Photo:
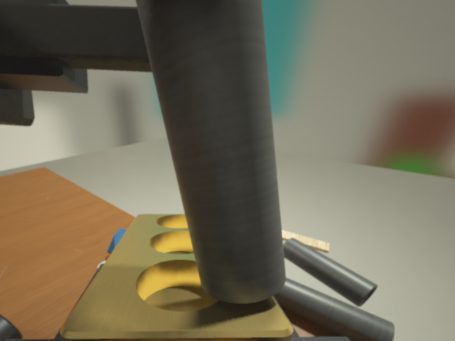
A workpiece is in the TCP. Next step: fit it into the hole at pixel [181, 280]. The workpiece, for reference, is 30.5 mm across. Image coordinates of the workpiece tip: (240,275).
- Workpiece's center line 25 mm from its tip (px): (230,212)
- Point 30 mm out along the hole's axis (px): (181,205)
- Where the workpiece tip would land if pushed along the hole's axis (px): (239,284)

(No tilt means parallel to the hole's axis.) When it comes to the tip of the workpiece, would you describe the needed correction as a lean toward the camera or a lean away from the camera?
Toward

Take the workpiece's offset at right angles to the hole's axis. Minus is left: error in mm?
22 mm

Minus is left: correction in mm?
-22 mm

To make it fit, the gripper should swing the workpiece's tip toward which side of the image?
Left

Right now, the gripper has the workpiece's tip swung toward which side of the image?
Right
